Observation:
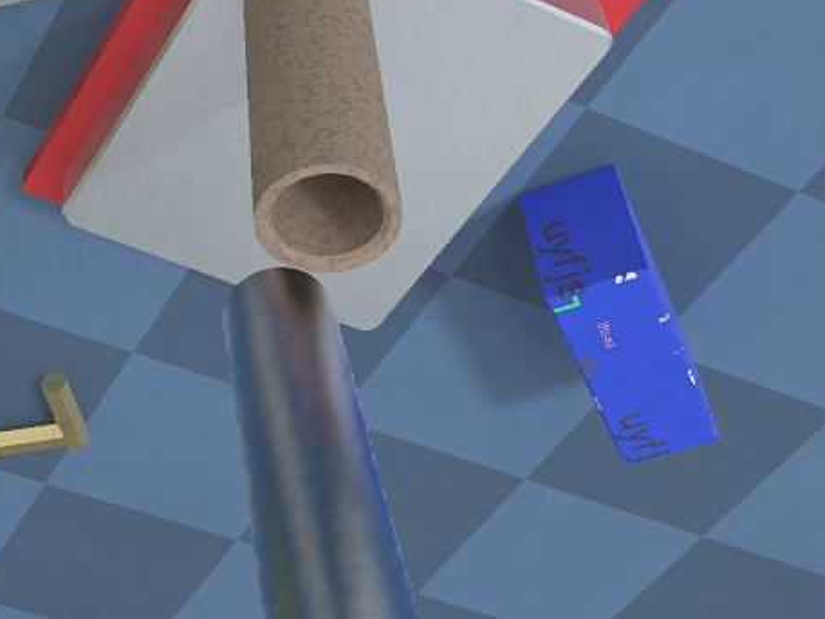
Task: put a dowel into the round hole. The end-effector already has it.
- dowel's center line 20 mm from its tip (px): (298, 415)
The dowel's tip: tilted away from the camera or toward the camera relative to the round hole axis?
away
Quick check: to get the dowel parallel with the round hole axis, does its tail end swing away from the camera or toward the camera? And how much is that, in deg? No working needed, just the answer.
17° away
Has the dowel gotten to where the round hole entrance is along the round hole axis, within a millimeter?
no
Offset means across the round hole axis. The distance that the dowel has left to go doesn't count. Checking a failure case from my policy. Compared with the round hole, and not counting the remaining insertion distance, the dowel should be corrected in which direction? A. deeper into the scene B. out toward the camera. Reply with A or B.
B
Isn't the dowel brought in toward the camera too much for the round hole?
No
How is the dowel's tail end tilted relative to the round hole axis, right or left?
right
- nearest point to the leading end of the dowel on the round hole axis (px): (333, 272)
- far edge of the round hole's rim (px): (330, 260)
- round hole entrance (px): (328, 220)
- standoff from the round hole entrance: 9 mm
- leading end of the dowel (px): (278, 317)
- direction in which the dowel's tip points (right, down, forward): [-0.04, -0.31, 0.95]
